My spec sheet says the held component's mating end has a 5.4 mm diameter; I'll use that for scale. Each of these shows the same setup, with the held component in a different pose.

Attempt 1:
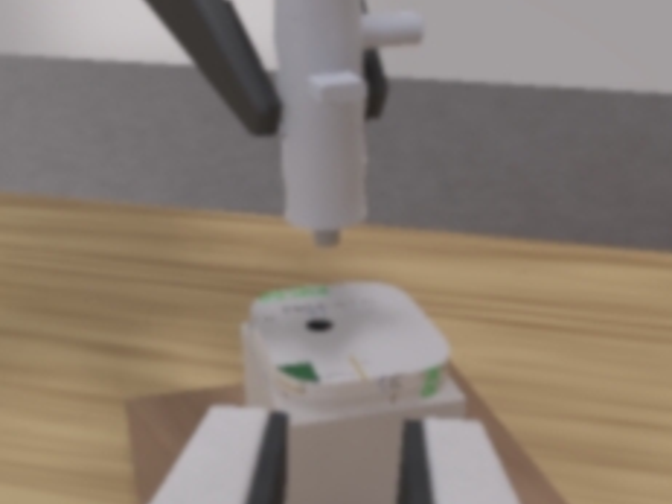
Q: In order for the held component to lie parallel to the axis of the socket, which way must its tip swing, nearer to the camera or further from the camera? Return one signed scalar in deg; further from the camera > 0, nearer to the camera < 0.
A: -0.6
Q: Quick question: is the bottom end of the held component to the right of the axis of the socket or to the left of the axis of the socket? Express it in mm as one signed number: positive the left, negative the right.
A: -1.6
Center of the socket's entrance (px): x=319, y=325

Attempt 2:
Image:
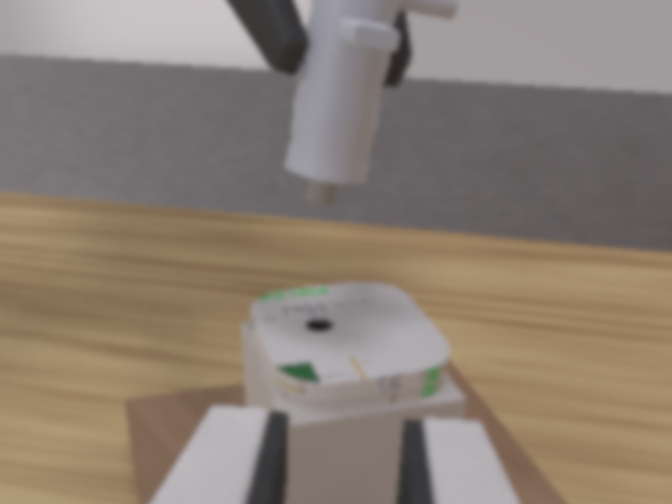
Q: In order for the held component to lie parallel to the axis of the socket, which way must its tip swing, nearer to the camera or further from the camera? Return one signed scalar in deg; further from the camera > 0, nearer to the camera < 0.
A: 4.0
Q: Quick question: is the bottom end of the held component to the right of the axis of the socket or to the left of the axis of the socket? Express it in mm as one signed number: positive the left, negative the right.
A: -0.4
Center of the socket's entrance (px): x=319, y=325

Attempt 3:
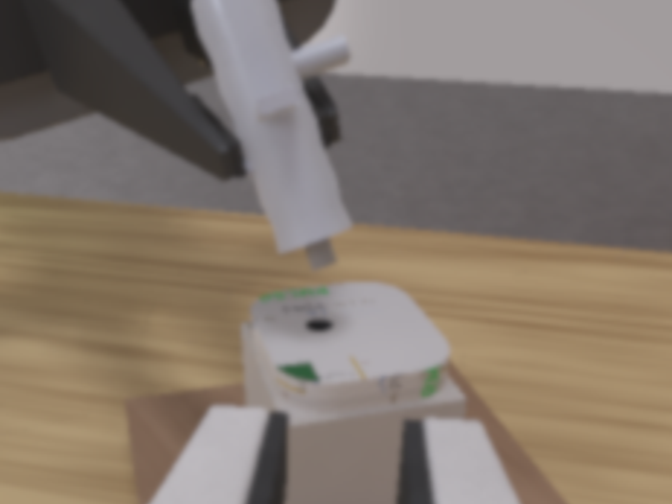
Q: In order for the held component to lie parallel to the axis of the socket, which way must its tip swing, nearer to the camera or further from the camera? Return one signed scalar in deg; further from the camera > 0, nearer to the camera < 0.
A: 18.6
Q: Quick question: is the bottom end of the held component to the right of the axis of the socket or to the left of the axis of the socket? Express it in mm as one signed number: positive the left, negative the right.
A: -1.1
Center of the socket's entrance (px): x=319, y=325

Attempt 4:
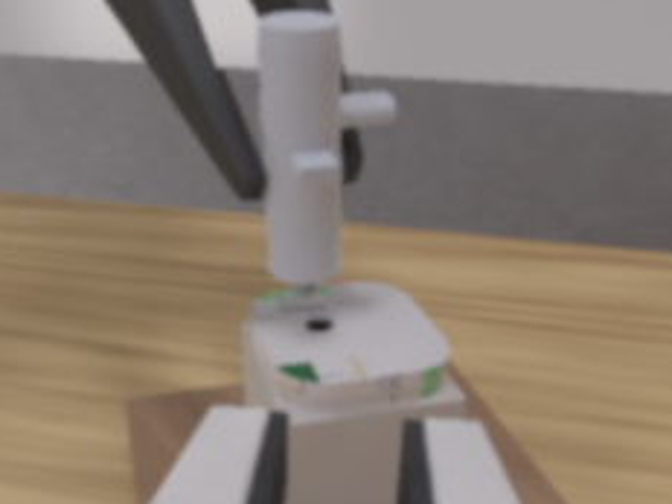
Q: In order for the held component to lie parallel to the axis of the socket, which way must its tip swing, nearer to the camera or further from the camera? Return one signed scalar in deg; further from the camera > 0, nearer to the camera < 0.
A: -4.1
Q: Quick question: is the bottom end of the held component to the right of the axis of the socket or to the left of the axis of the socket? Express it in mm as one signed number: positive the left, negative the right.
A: 2.9
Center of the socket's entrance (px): x=319, y=325

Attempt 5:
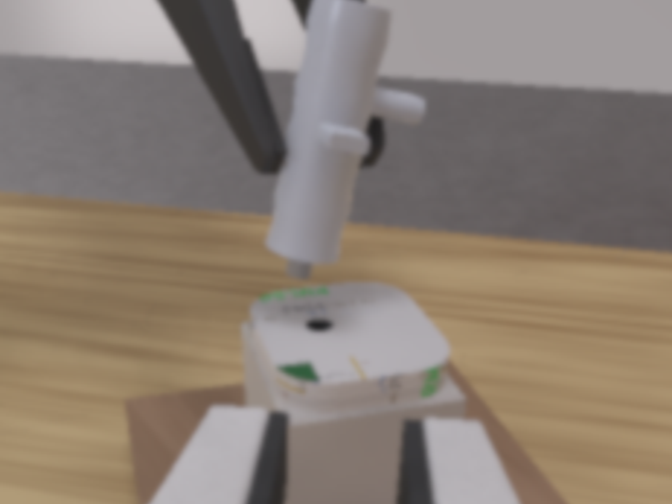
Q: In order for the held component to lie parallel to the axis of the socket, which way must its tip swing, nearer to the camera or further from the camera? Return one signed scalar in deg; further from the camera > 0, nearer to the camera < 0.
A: 5.4
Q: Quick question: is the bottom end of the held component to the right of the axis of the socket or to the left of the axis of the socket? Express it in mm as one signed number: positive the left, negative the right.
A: 4.5
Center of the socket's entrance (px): x=319, y=325

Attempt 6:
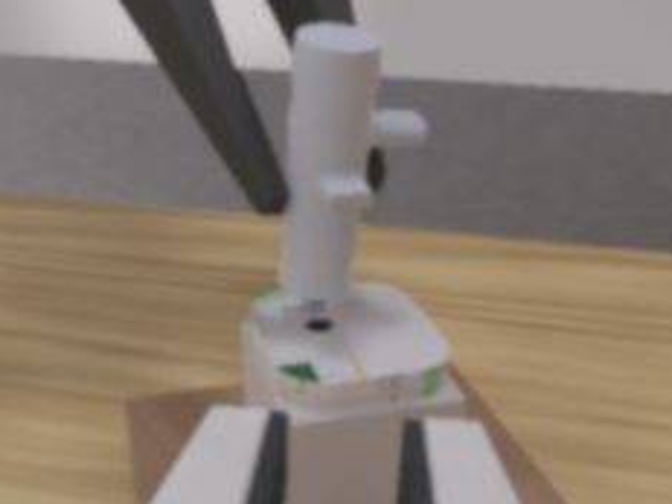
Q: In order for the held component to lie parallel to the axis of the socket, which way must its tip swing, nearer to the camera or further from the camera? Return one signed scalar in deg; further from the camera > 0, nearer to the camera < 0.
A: -8.4
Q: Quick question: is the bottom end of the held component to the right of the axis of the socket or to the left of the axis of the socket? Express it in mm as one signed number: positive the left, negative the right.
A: 1.1
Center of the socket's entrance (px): x=319, y=325

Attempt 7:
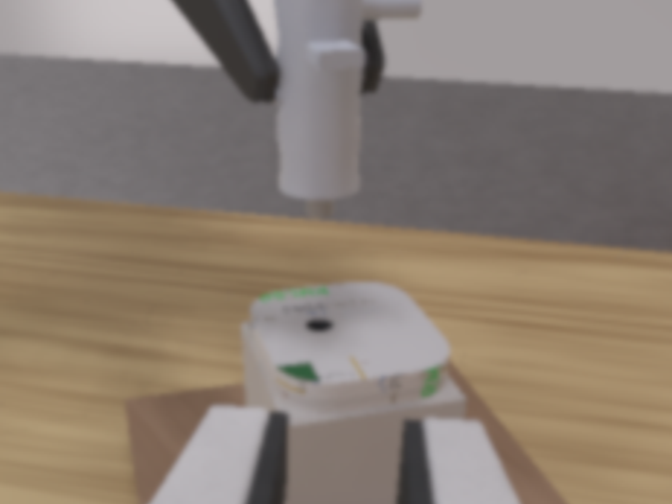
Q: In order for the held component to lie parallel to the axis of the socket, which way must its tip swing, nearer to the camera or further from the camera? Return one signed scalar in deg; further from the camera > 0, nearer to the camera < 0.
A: 0.0
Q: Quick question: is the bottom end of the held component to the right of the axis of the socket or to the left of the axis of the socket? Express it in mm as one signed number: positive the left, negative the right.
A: 0.0
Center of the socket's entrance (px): x=319, y=325

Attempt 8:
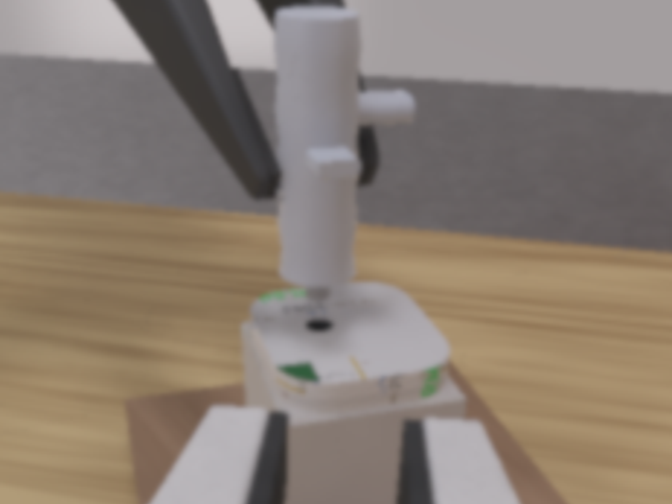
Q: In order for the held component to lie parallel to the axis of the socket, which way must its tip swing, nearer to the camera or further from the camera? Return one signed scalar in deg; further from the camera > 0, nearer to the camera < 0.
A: -0.3
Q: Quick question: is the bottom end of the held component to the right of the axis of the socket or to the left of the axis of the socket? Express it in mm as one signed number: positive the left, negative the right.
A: 0.3
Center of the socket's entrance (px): x=319, y=325
